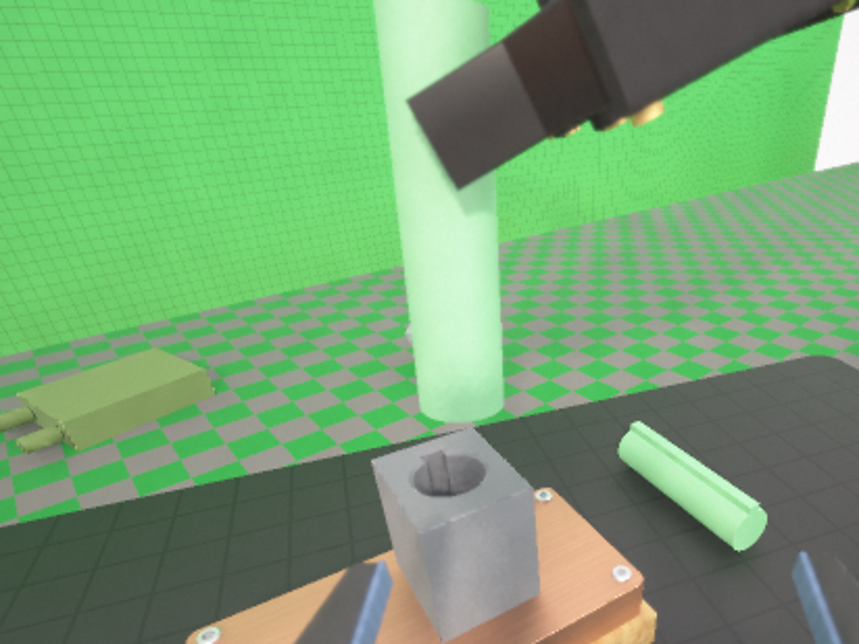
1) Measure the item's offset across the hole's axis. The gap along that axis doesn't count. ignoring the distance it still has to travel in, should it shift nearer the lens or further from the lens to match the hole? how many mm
further from the lens, 14 mm
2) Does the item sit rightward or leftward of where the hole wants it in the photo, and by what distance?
Rightward, 5 mm
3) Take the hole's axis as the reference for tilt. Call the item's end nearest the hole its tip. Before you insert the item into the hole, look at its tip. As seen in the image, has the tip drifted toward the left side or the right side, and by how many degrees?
The left side, 3.2 degrees
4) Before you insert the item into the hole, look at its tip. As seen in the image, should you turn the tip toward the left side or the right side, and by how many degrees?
The right side, 3.2 degrees
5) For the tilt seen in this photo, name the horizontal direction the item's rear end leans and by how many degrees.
Right, 3.2°
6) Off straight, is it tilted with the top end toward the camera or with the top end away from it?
Top away
